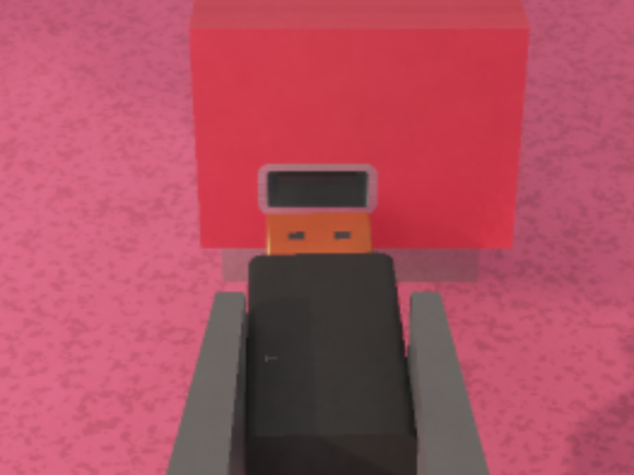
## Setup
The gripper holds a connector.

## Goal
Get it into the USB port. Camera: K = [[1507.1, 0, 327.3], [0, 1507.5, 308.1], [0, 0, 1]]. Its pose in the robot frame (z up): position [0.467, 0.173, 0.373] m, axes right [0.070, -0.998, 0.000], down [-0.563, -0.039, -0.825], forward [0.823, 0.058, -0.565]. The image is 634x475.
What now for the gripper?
Tilt the connector's back end 2 degrees away from the camera, pivoting on its leading end. Then push it straight in.
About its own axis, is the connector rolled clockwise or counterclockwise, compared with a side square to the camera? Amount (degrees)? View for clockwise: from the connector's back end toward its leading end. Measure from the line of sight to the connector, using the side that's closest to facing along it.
Clockwise, 3 degrees
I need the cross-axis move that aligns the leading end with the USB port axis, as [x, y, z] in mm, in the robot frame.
[0.0, 0.1, -0.1]
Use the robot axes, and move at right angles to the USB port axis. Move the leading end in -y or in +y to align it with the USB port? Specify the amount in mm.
+y, 0.1 mm
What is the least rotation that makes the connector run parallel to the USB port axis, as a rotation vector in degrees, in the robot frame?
[0, -2, -2]
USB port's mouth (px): [317, 189]
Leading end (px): [318, 228]
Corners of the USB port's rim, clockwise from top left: [265, 171], [369, 171], [368, 207], [266, 207]
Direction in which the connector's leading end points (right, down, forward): [-0.03, -0.54, 0.84]
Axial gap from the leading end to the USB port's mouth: 9.4 mm
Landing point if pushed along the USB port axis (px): [318, 188]
